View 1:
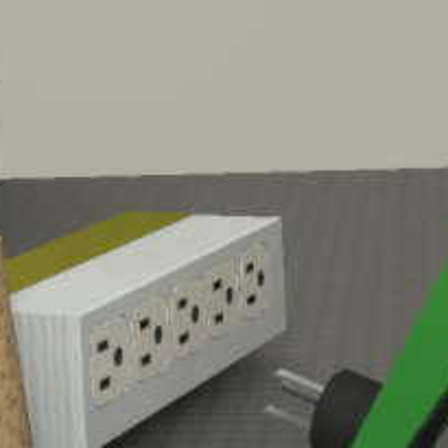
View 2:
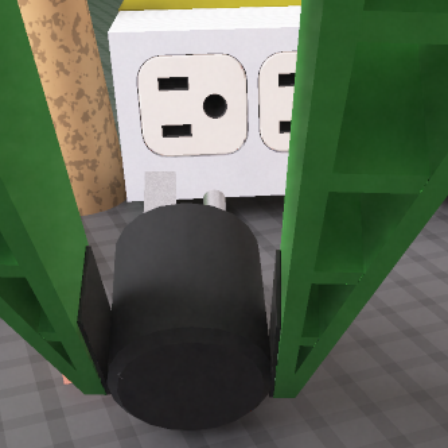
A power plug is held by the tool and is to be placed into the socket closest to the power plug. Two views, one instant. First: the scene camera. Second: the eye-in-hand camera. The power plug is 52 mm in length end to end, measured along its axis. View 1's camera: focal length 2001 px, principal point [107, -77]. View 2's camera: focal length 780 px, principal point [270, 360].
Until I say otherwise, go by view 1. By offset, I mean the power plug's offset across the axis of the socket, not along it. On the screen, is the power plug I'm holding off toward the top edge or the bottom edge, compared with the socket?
bottom
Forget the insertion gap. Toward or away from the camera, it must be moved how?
Away from the camera
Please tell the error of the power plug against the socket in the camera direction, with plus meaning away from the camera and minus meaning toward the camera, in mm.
-0.8 mm
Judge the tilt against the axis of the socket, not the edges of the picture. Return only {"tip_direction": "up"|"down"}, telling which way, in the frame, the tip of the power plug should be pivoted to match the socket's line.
{"tip_direction": "down"}
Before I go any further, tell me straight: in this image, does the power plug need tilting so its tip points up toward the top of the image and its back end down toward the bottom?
No
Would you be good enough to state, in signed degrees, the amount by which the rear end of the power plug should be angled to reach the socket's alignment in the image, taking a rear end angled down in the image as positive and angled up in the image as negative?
-18°
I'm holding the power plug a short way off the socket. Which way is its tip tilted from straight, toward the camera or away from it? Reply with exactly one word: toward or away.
toward
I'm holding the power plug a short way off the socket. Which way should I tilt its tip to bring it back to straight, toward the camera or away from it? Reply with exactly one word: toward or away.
away
